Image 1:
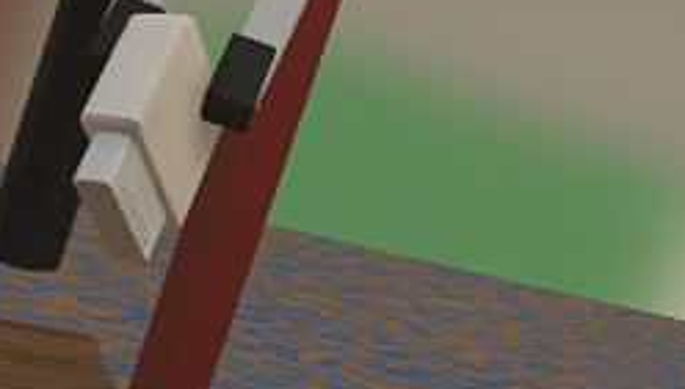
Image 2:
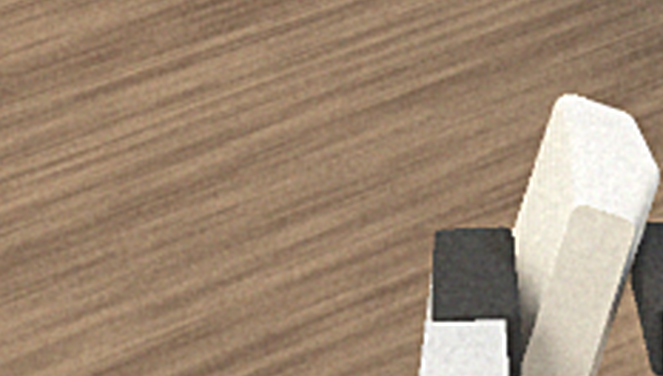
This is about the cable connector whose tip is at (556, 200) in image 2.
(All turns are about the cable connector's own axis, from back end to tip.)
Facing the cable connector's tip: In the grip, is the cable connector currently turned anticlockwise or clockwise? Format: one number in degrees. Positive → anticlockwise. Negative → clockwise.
21
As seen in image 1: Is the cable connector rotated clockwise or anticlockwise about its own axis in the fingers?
Anticlockwise
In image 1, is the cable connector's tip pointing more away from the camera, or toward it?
Toward
